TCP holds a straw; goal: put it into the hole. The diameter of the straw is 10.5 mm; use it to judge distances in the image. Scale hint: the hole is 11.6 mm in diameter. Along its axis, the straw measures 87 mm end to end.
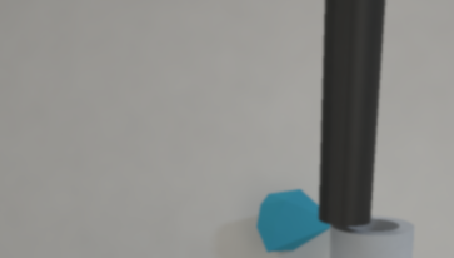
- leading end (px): x=344, y=220
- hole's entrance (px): x=372, y=224
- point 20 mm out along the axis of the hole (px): x=376, y=123
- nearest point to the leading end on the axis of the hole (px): x=372, y=216
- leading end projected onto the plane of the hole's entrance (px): x=344, y=229

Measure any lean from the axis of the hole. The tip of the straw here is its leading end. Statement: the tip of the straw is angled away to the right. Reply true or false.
false

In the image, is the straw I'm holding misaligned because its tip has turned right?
No

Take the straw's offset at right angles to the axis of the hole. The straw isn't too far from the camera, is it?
No, it isn't.

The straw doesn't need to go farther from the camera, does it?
Yes, it does.
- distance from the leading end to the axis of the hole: 7.2 mm
